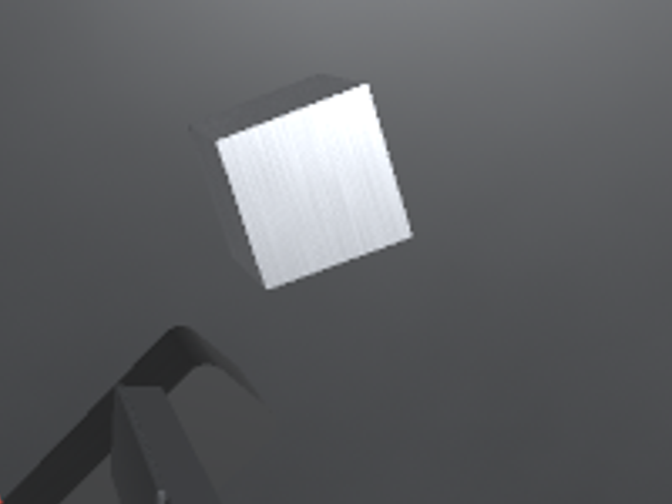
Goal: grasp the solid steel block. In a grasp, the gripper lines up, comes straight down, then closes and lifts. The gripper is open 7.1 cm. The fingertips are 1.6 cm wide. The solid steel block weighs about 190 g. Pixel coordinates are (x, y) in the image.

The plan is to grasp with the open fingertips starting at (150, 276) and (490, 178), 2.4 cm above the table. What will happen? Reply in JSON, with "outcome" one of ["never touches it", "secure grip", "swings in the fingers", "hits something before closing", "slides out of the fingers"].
{"outcome": "never touches it"}
